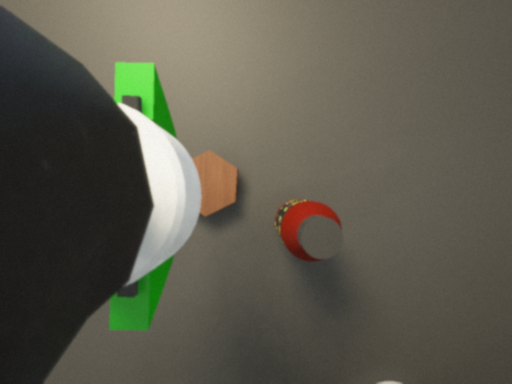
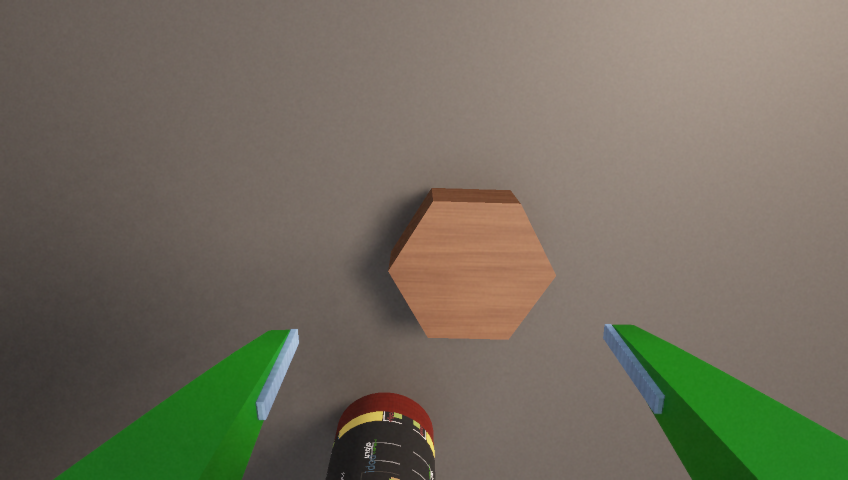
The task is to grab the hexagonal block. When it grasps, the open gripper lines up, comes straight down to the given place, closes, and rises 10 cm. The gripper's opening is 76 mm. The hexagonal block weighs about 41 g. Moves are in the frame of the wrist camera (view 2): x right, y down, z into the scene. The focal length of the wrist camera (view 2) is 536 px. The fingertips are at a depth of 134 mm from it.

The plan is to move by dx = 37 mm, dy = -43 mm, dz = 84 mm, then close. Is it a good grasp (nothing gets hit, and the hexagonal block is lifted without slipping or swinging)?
No

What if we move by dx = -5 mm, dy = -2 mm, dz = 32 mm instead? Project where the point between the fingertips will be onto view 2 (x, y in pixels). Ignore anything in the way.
(428, 306)

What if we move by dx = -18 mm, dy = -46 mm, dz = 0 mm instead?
(378, 149)

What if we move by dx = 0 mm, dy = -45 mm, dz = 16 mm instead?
(448, 163)
